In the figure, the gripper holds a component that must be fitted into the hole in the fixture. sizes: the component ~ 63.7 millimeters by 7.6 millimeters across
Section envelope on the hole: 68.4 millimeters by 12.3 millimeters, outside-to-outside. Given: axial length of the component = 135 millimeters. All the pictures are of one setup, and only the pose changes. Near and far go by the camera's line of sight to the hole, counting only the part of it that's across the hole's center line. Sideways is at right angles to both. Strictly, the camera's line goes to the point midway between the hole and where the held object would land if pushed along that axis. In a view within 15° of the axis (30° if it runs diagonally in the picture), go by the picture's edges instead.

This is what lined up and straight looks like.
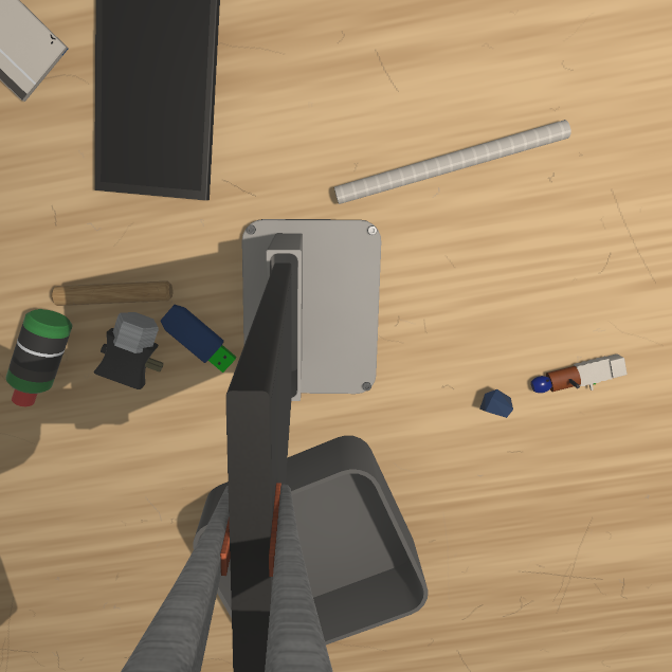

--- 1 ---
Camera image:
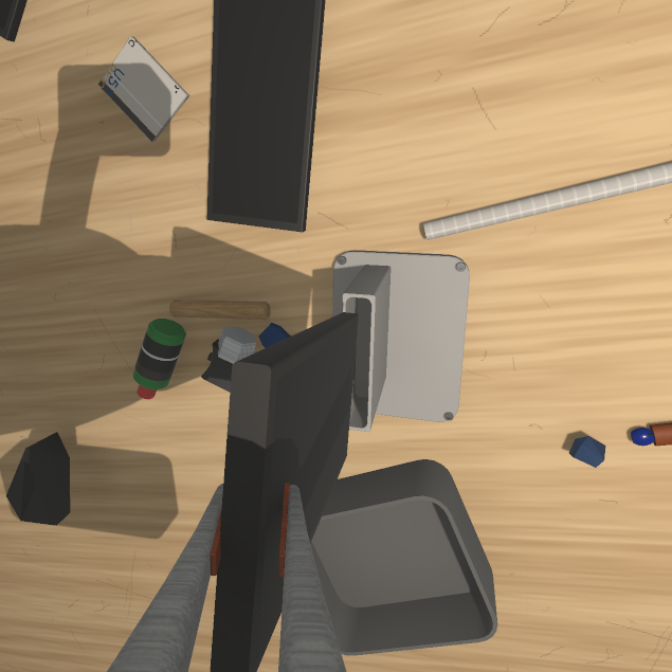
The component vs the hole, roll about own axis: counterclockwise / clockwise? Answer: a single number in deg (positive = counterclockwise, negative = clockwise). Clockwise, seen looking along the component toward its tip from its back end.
-1

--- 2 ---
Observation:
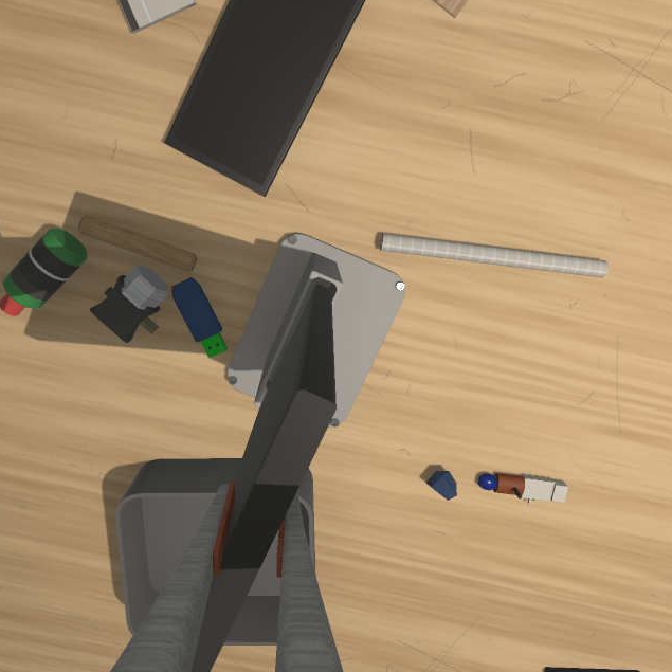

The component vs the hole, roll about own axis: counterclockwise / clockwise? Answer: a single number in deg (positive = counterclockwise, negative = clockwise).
-1

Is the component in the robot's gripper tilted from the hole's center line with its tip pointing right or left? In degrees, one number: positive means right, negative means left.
2
